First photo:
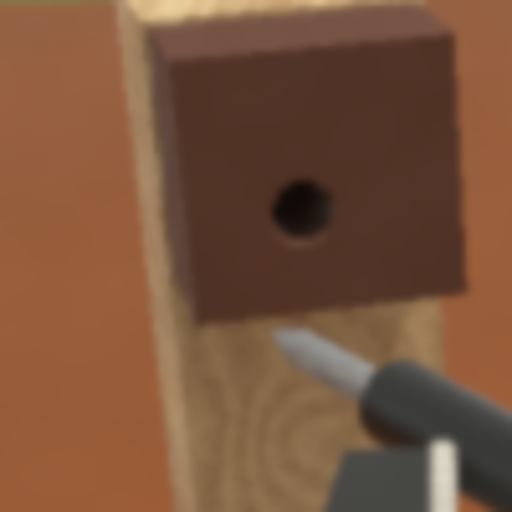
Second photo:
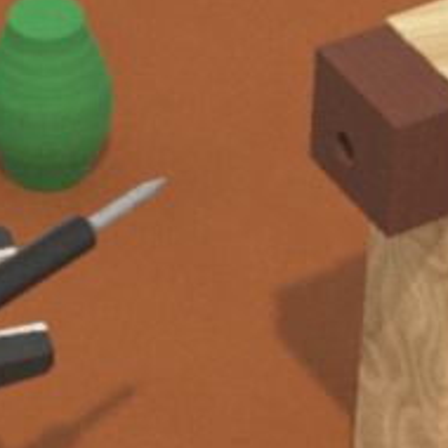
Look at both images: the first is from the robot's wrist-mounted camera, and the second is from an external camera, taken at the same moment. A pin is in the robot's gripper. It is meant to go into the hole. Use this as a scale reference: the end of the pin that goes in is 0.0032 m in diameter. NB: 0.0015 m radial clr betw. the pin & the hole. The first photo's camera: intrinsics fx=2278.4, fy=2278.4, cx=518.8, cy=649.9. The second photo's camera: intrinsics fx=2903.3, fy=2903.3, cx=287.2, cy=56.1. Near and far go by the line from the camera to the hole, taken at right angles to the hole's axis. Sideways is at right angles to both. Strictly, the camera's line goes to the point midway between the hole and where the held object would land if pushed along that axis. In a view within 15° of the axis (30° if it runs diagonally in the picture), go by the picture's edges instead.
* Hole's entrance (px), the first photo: [302, 212]
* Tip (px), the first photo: [275, 334]
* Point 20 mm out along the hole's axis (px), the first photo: [340, 269]
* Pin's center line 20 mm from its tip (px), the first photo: [385, 396]
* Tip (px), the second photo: [165, 179]
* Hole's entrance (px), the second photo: [343, 147]
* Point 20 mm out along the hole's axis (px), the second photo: [255, 179]
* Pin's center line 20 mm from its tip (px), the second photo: [90, 227]
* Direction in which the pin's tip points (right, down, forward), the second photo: [0.67, -0.42, 0.62]
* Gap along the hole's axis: 34.7 mm
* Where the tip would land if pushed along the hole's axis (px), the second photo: [320, 124]
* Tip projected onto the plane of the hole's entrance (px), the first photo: [217, 226]
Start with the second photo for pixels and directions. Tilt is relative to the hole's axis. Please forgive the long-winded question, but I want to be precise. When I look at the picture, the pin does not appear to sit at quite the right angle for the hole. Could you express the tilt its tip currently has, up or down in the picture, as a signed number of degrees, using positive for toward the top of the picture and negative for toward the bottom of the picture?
+11.0°
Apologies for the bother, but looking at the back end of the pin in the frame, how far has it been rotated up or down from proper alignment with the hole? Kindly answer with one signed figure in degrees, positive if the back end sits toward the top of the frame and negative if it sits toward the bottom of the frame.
-11.0°
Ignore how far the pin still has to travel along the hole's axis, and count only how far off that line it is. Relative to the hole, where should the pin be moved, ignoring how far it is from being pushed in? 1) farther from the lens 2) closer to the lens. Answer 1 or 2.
2
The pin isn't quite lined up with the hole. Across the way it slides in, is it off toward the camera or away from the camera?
away
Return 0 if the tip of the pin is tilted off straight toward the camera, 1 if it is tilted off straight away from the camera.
1
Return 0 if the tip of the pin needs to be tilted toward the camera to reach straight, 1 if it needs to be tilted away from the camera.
0
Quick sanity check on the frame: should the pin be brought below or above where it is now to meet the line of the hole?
Below
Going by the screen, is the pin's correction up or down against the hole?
The correction is down on the screen.
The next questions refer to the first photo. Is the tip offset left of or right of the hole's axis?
Left
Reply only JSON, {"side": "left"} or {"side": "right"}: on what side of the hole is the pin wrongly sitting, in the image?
{"side": "left"}
